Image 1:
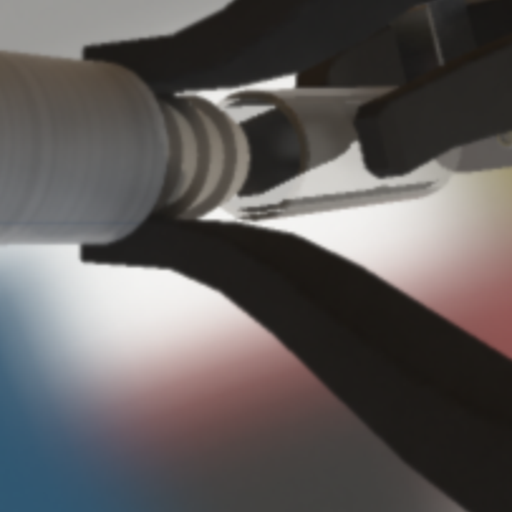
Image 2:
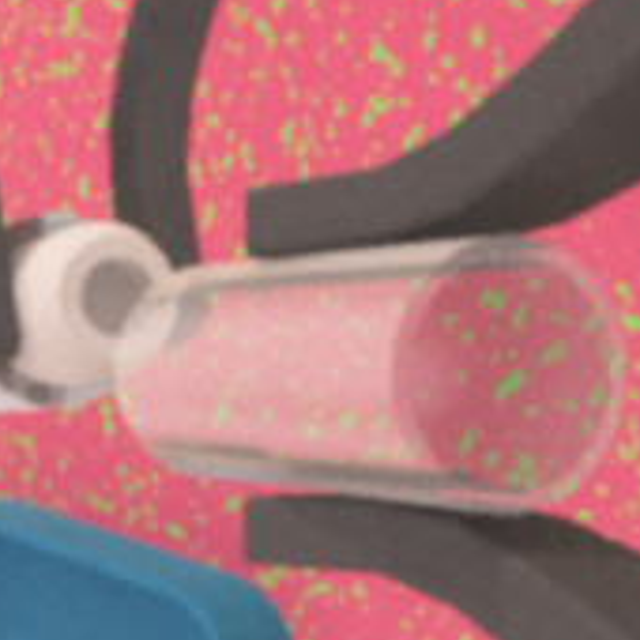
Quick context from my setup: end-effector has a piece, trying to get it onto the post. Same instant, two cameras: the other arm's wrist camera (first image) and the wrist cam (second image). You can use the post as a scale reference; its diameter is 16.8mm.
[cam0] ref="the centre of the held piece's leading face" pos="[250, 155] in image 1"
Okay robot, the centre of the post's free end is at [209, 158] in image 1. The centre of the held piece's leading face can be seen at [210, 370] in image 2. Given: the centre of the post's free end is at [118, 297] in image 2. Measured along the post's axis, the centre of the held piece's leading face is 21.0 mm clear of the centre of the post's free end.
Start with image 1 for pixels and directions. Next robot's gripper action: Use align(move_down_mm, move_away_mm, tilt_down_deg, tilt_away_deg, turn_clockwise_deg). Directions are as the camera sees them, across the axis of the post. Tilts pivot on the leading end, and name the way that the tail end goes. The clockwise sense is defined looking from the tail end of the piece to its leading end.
align(0.7, -8.5, 4, -3, 0)
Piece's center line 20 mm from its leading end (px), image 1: [319, 150]
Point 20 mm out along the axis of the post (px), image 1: [294, 163]
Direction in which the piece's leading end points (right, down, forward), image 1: [-0.70, 0.05, -0.71]
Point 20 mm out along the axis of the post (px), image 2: [185, 282]
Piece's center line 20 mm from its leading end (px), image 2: [312, 372]
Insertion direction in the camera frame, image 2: [-0.28, -0.01, 0.96]
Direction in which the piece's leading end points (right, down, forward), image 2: [-0.35, -0.04, 0.93]
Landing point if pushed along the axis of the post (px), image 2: [138, 377]
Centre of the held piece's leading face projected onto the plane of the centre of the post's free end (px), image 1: [160, 150]
